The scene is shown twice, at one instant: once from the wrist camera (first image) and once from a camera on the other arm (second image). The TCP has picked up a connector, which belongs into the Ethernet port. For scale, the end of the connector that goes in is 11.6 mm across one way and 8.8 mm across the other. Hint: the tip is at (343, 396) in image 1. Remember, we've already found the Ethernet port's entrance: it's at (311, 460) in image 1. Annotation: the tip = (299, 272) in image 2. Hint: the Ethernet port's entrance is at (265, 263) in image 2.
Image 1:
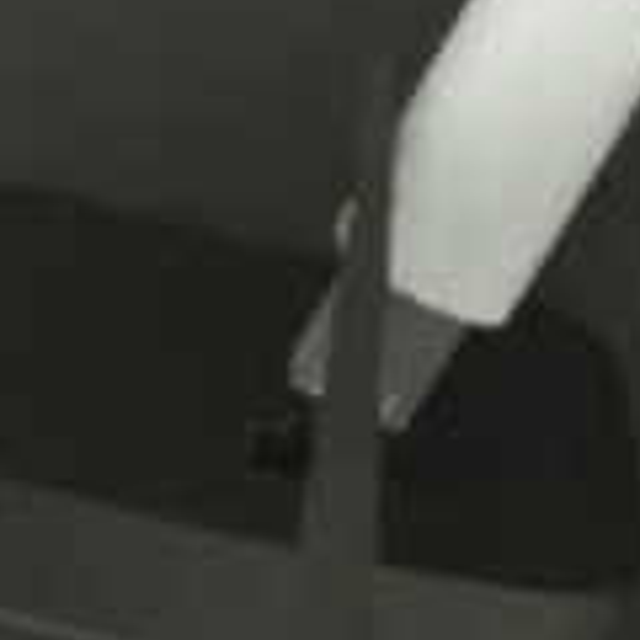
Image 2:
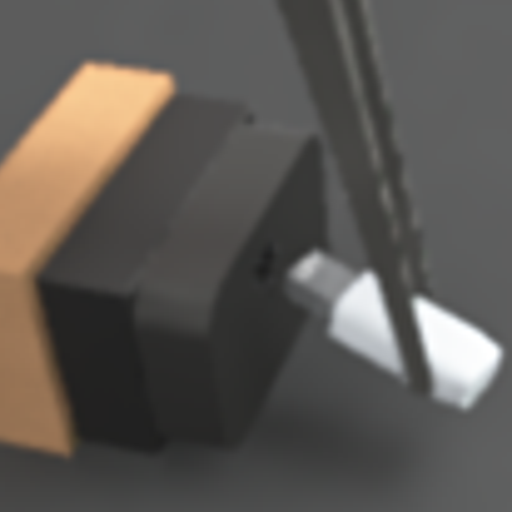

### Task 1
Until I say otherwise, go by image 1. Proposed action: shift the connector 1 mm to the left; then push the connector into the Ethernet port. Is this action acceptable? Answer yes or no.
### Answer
No. Tilt the connector's tail end 13° to the left and 14° toward the viewer, pivoting on its tip. Then make that move, and guide it straight in.
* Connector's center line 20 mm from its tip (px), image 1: (443, 235)
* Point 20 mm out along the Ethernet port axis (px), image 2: (343, 276)
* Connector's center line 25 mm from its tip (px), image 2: (385, 323)
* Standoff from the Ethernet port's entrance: 9 mm
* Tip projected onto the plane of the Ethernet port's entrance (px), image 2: (263, 266)
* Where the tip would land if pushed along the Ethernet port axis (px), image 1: (323, 462)
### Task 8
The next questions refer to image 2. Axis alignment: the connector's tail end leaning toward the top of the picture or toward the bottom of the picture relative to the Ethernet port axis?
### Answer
Down
